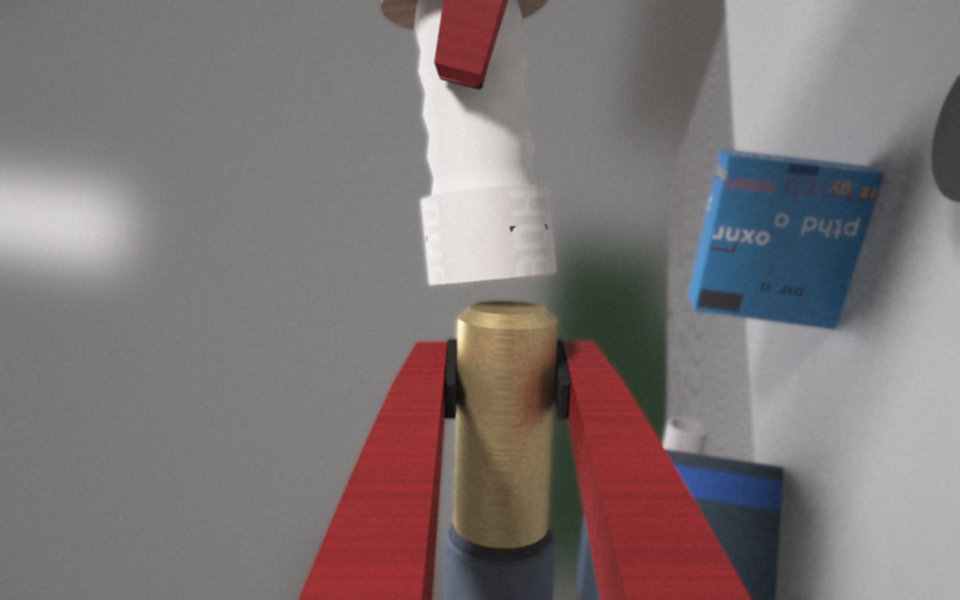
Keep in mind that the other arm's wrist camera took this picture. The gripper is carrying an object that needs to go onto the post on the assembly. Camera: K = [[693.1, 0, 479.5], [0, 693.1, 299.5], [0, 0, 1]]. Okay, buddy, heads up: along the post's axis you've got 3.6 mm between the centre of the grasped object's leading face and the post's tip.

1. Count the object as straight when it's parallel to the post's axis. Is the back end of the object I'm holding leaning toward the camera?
No.
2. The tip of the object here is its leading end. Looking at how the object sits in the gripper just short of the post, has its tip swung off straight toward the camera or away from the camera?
Its tip has swung 7° toward the camera.
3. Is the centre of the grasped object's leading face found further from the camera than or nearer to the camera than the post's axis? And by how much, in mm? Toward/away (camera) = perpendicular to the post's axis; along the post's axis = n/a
Further, 8.6 mm
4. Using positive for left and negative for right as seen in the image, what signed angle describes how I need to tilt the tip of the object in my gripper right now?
7°
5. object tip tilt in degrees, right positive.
7
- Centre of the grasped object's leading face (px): (492, 280)
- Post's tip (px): (508, 307)
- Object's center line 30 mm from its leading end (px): (477, 119)
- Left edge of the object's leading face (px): (429, 286)
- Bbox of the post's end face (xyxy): [469, 300, 546, 314]
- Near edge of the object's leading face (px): (490, 281)
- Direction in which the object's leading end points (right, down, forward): [0.10, 0.99, 0.04]
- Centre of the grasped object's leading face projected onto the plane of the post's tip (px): (492, 298)
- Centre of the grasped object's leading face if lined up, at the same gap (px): (508, 287)
